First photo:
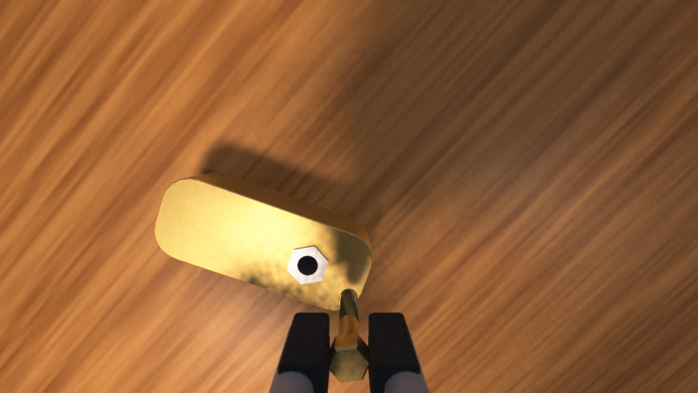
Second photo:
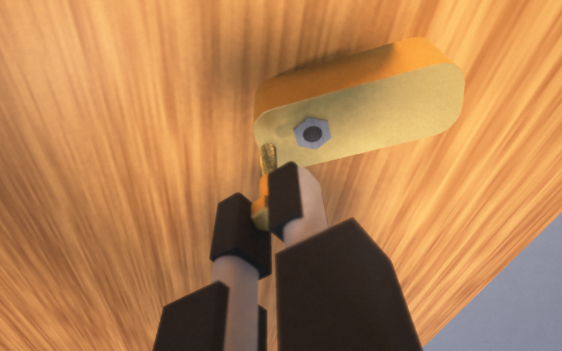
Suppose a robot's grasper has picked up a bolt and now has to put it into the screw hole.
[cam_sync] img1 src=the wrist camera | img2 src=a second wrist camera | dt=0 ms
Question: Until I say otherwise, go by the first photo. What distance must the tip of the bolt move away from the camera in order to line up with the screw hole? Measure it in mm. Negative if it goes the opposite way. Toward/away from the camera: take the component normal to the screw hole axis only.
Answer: -6
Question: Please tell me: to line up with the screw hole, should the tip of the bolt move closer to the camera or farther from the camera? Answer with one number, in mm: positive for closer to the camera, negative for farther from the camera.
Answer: 6
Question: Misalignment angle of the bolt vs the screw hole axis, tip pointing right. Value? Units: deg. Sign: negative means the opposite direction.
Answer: 0
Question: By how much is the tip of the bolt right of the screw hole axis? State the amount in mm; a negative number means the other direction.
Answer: 16
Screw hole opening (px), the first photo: (307, 265)
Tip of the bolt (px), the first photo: (348, 296)
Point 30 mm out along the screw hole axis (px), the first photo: (294, 306)
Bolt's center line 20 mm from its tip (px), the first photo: (348, 329)
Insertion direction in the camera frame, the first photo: [-0.01, -0.16, 0.99]
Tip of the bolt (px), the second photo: (268, 149)
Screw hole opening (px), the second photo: (312, 134)
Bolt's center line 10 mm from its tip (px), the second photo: (268, 166)
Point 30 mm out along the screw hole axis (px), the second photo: (323, 188)
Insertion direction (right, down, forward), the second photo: [-0.04, -0.66, 0.75]
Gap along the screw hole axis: 6 mm
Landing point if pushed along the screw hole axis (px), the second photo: (268, 139)
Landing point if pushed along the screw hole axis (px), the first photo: (348, 288)
